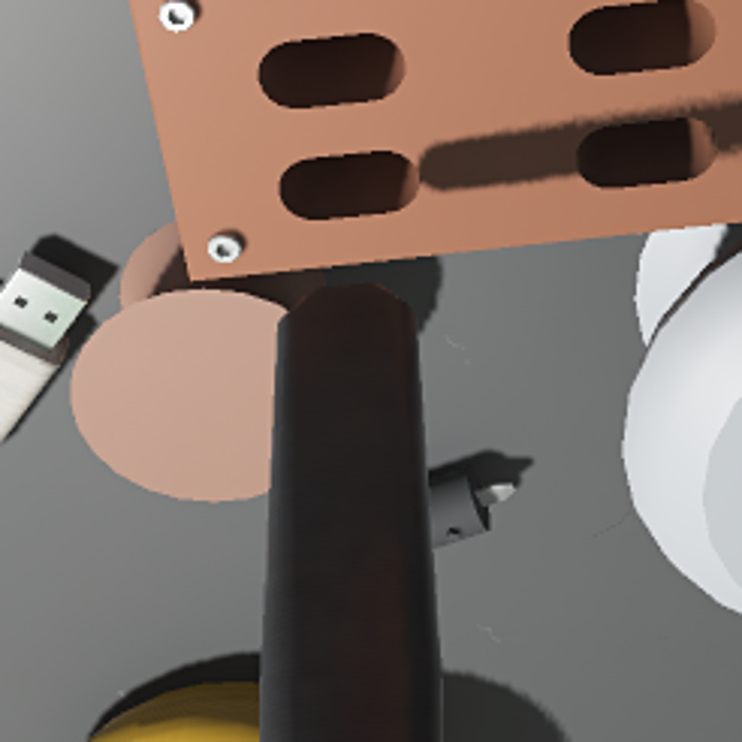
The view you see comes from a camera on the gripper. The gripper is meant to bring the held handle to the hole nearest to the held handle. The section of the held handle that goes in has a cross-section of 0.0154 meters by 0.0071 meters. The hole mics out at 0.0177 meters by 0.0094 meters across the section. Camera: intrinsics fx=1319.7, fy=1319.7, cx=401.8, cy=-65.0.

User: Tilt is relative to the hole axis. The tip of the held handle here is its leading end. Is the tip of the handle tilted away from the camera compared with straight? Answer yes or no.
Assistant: no
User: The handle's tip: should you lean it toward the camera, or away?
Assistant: away
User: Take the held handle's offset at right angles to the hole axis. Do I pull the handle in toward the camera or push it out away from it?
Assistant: Pull it in toward the camera, 1.8 mm.
